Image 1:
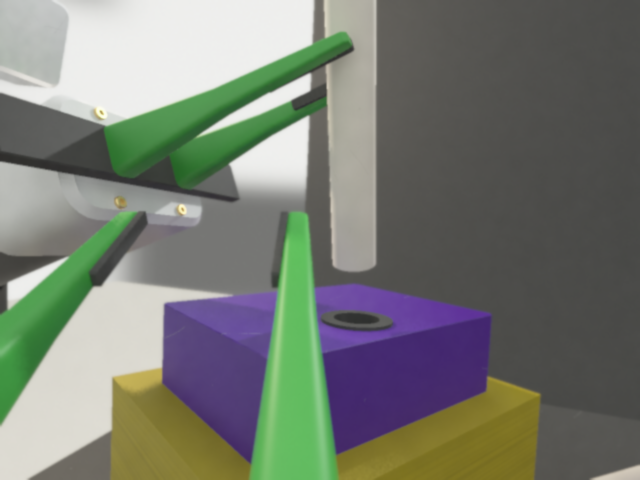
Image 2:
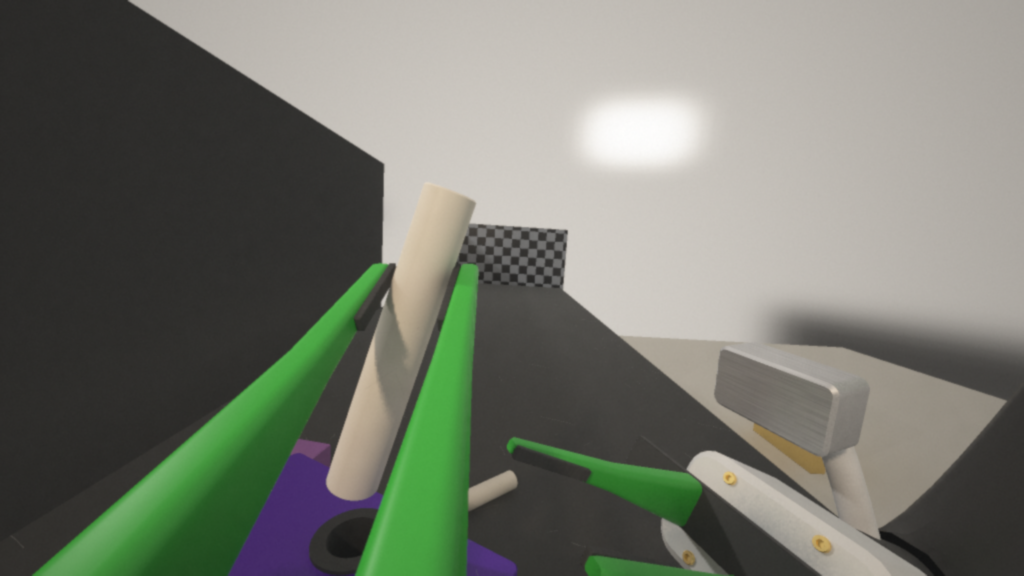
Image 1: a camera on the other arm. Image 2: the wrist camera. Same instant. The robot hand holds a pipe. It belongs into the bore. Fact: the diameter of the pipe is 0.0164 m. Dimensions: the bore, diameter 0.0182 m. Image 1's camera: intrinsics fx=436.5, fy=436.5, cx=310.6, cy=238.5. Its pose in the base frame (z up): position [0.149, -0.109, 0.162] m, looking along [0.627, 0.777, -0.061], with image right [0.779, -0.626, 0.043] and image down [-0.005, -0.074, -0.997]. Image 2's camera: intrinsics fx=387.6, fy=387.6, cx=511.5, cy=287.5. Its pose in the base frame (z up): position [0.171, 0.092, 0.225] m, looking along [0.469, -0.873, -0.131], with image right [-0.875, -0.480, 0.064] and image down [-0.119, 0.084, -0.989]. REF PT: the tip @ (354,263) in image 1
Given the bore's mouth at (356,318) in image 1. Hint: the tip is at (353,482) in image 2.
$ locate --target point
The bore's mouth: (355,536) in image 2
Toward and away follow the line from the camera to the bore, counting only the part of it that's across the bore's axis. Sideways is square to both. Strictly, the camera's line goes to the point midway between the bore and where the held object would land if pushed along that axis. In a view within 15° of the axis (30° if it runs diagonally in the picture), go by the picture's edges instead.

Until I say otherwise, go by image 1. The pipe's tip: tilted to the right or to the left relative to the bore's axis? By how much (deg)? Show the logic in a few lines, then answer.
Tip at (354,263)
50 mm back along its center line: (352,131)
If it were straight, that would be at (360,132)
The difference has a component of 7.9 px to the left
At about 2.74 px/mm, that's 7.9 / 2.74 = 2.9 mm
Its top leans asin(2.9 / 50) = 3° that way, so its tip points to the right
So: 3° right

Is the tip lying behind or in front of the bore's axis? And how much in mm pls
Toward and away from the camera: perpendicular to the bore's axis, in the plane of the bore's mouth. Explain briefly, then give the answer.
Image 1: tip at (354,263), bore at (356,318)
Image 2: tip at (353,482), bore at (355,536)
Let g be the gap along the axis, d the offset away from image 1's camera, and s the offset to the right in image 1
s ≈ -2.0 mm
In image 1 it looks 20.9 mm out along the axis: 0.97 g + 0.23 d = 20.9
In image 2 it looks -0.9 mm across the axis (right is positive): -1.0 d + 0.09 s = -0.9
Solving: g = 21.4 mm, d = 0.7 mm
So: 0.7 mm behind

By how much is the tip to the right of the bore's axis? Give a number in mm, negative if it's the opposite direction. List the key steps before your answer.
Tip at (354,263), bore at (356,318)
Gap along the axis ≈ 21.3 mm
Pushed straight in, it lands at (351,317)
Its miss has a component of 5.2 px to the left
Scale that way ≈ 2.58 px/mm
Offset = 5.2 / 2.58 = 2.0 mm
So: -2.0

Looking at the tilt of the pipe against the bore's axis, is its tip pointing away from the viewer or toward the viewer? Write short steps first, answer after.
If it were straight, the pipe would be seen about 84° from end-on
It's seen about 68° from end-on
Its top leans 84 - 68 = 16° toward the viewer, so its tip points away from the viewer
So: away
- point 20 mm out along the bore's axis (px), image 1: (359,267)
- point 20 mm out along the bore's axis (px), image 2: (355,481)
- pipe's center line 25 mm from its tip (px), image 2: (376,413)
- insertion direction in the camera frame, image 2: [-0.06, 0.99, 0.13]
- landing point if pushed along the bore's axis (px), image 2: (352,541)
